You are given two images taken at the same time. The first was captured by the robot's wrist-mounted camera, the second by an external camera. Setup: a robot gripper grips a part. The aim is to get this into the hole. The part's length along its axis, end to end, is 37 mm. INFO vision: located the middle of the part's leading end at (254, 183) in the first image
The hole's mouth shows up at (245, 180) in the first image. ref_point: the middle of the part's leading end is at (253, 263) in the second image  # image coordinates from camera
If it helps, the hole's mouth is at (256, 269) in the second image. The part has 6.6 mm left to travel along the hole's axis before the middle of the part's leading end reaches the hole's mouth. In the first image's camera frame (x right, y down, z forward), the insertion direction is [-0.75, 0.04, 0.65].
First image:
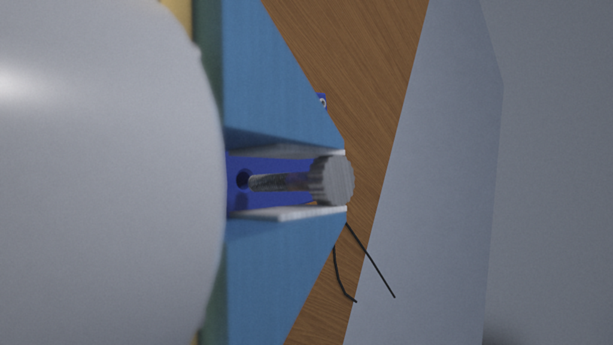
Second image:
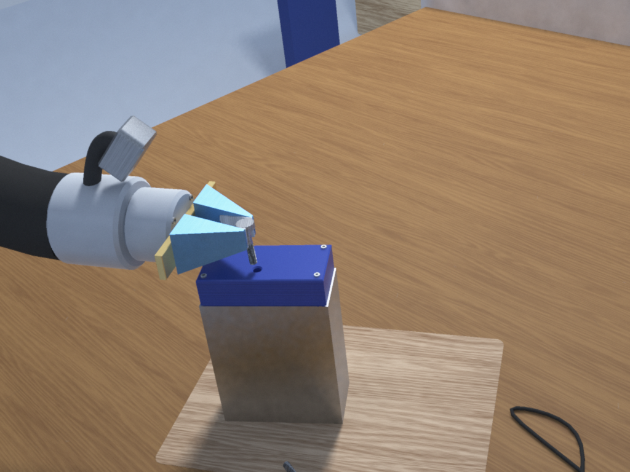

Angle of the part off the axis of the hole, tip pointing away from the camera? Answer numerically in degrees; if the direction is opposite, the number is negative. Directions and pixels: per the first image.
+2.1
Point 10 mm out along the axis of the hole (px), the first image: (263, 179)
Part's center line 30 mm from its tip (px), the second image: (246, 230)
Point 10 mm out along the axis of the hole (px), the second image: (255, 258)
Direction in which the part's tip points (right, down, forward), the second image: [0.14, 0.84, 0.52]
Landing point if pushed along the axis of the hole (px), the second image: (254, 270)
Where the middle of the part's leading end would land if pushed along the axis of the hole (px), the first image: (242, 183)
